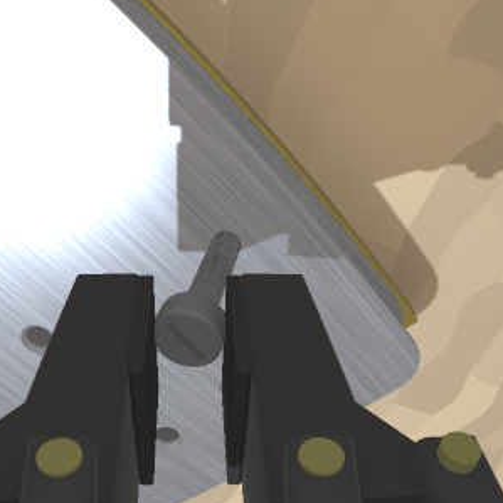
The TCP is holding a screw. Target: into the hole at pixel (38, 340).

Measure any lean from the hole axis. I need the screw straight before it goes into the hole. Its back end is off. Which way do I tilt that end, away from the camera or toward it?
Toward the camera.

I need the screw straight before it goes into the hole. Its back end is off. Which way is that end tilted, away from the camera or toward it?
Away from the camera.

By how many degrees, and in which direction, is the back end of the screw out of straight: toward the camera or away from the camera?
4°, away from the camera

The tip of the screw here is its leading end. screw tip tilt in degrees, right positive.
11

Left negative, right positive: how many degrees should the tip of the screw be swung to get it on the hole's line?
-11°

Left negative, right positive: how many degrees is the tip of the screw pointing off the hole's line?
11°

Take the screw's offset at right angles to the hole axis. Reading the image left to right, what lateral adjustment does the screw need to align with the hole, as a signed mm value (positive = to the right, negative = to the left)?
-34.8 mm

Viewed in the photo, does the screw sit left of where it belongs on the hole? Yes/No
No

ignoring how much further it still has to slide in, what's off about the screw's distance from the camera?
it's too close
